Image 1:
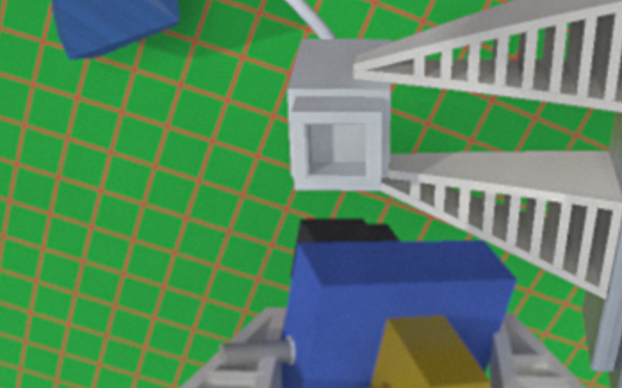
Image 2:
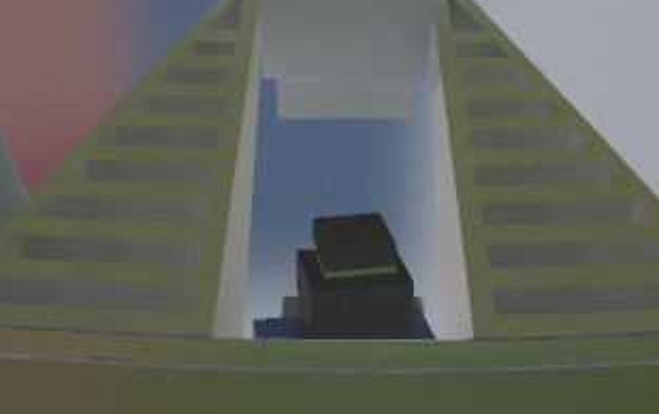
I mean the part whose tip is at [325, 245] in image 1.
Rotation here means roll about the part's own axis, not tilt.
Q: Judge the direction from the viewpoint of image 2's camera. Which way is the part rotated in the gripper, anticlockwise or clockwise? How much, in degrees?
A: anticlockwise, 12°
